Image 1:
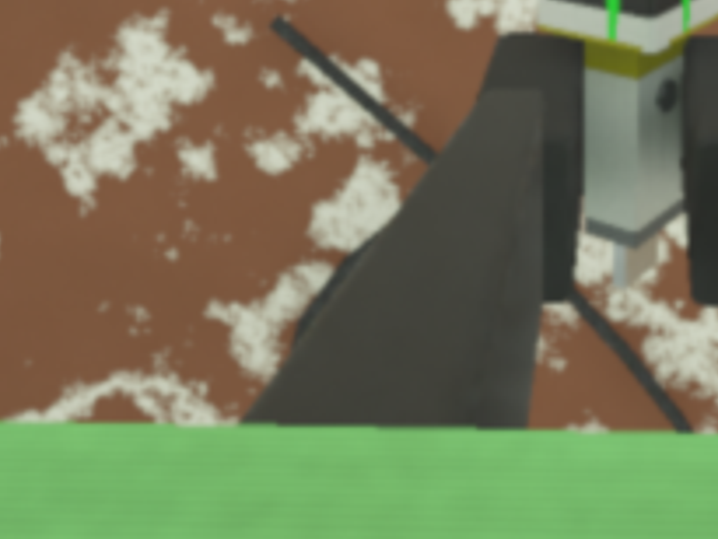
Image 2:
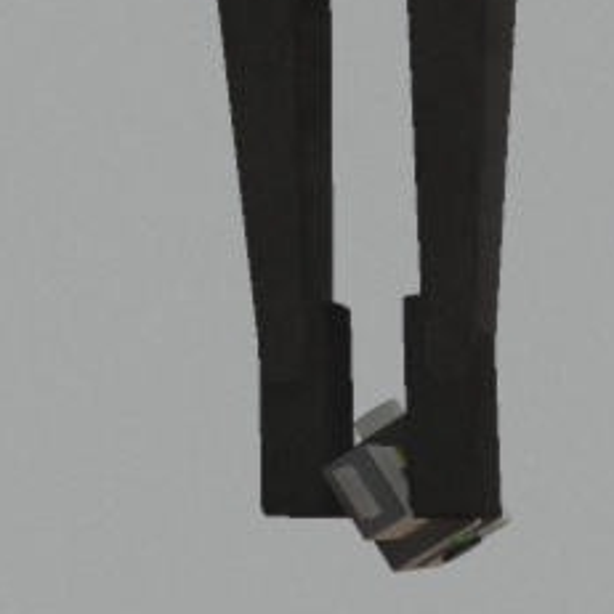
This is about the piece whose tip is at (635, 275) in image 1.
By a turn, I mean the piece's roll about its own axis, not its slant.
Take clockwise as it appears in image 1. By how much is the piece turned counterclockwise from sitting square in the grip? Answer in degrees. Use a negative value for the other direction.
-32

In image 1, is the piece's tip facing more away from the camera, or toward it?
away
